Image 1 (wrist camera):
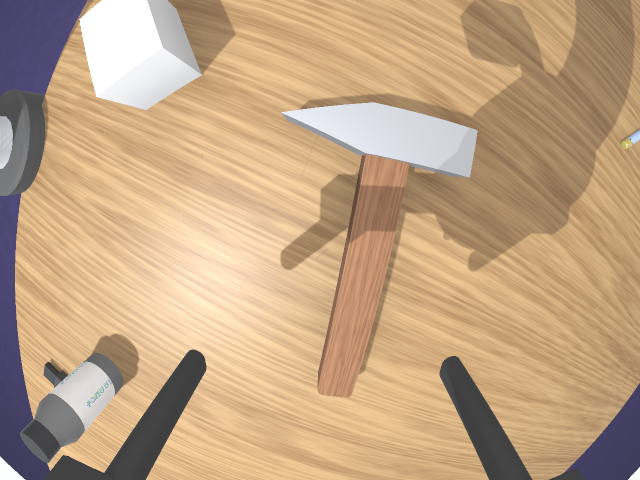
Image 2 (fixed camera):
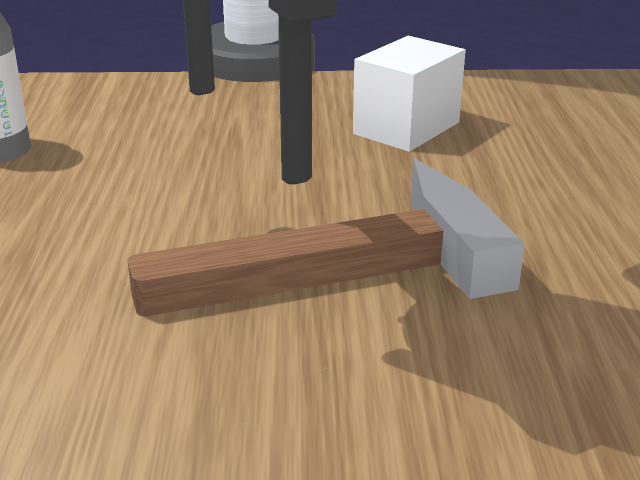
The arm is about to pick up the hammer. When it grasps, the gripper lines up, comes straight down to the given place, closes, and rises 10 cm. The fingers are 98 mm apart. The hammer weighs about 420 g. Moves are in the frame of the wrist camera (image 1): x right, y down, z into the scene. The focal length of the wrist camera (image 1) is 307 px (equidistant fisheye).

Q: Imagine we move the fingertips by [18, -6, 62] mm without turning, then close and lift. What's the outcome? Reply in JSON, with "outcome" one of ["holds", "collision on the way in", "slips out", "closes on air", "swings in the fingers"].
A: {"outcome": "swings in the fingers"}

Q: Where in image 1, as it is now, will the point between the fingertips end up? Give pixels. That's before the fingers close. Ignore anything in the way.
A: [351, 318]

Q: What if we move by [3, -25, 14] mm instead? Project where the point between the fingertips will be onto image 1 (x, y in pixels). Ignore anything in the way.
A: [329, 304]

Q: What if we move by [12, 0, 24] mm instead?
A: [348, 349]
